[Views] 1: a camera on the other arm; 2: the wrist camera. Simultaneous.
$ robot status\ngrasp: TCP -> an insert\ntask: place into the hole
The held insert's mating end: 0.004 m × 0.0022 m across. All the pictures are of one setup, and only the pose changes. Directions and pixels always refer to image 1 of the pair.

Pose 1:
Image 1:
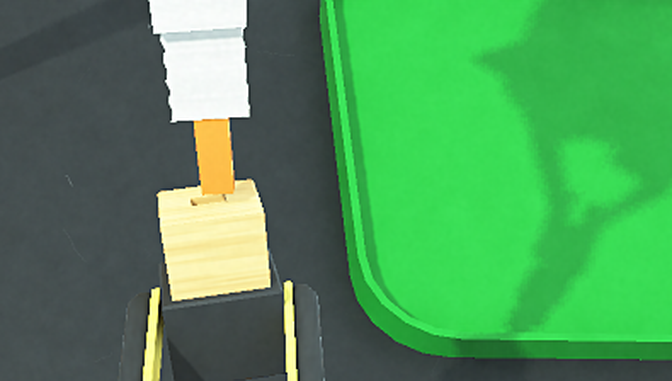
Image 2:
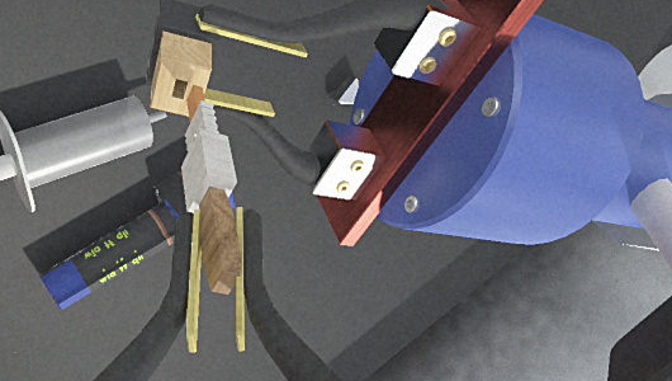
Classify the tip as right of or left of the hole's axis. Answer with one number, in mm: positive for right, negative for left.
1.4
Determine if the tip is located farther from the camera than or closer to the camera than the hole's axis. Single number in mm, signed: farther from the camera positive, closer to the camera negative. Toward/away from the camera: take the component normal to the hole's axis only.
-3.0
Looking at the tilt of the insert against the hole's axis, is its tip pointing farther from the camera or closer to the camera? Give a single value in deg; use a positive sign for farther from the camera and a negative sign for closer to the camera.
6.5

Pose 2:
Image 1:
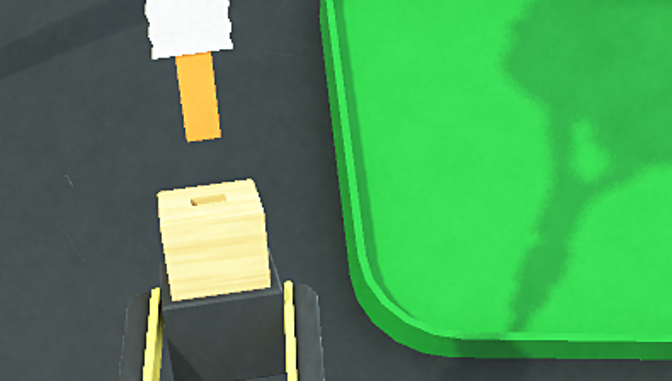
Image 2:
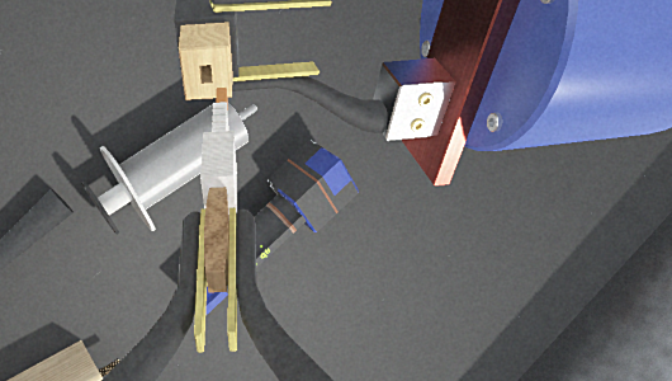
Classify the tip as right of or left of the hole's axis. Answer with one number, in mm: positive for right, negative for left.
0.4
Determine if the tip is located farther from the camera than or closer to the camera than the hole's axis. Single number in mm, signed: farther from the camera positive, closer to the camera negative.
-3.9
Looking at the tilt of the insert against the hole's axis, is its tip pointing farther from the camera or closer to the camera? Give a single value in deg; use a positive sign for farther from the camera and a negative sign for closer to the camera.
0.0

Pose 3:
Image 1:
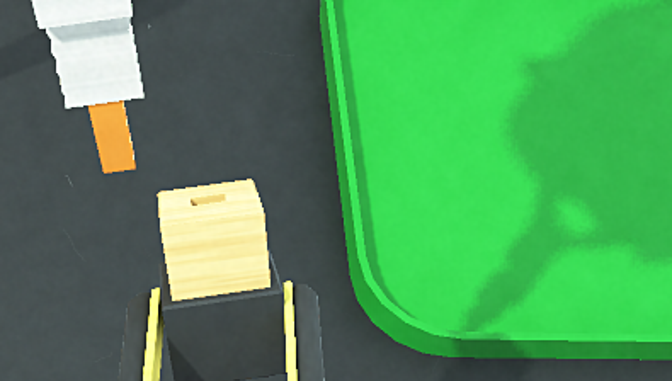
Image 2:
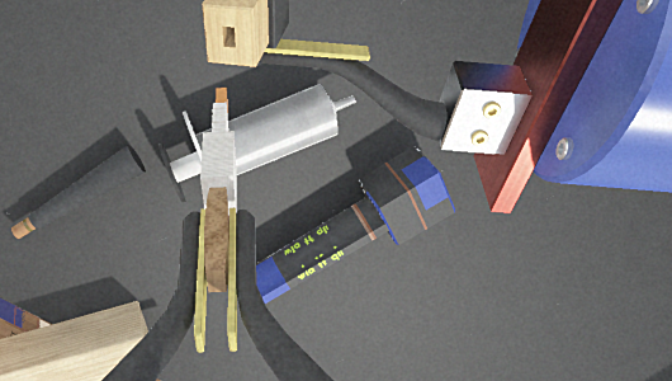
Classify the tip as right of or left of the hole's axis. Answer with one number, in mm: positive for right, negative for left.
-10.6
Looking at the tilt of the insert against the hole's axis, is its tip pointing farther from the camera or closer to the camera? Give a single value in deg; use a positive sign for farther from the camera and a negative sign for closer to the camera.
17.1
